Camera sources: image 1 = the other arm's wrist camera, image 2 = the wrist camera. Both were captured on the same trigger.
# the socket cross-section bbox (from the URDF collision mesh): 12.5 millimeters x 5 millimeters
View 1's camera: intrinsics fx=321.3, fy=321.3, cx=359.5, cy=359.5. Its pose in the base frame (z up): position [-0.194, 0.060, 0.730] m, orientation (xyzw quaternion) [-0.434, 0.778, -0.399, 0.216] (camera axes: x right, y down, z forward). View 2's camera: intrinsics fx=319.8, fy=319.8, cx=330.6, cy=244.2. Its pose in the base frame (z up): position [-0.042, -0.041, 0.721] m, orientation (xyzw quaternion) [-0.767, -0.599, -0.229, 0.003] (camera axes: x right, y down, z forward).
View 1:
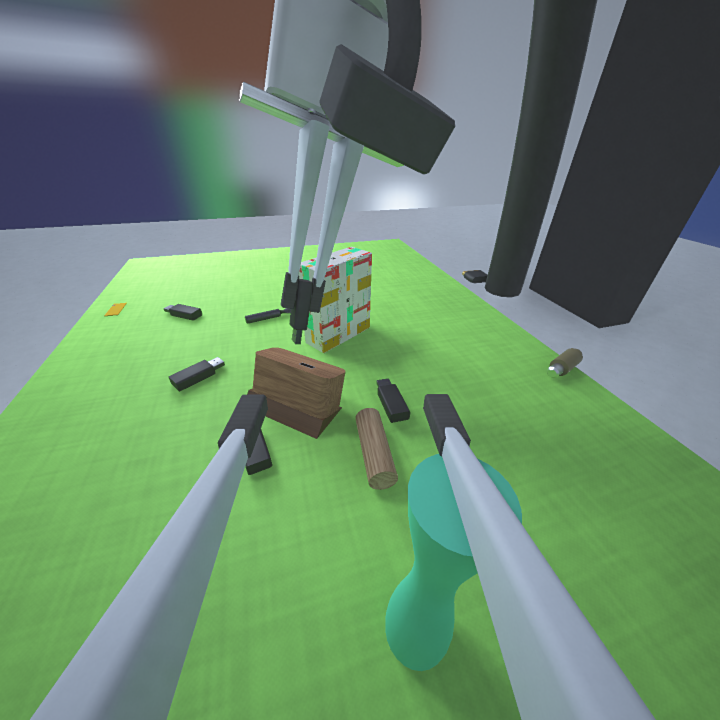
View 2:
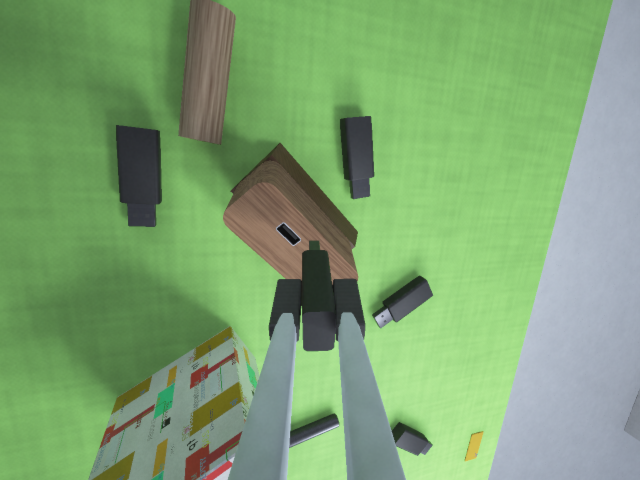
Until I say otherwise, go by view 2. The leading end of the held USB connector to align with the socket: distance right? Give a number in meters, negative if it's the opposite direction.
-0.0119
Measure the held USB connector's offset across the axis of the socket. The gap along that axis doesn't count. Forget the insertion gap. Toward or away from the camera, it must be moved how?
Away from the camera
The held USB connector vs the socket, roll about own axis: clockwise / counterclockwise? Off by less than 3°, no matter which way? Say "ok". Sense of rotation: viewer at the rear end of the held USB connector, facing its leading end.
clockwise
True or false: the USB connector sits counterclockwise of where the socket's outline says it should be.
False.
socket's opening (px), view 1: (307, 365)
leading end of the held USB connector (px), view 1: (296, 342)
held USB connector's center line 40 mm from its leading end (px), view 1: (302, 290)
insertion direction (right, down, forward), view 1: [-0.18, 0.94, 0.29]
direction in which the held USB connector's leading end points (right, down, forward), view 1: [-0.18, 0.94, 0.29]
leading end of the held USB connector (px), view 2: (314, 251)
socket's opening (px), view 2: (288, 234)
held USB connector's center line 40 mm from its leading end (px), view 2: (317, 315)
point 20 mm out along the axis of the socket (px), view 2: (286, 256)
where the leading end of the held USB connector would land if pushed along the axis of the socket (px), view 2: (312, 230)
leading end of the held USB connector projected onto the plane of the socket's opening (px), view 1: (293, 365)
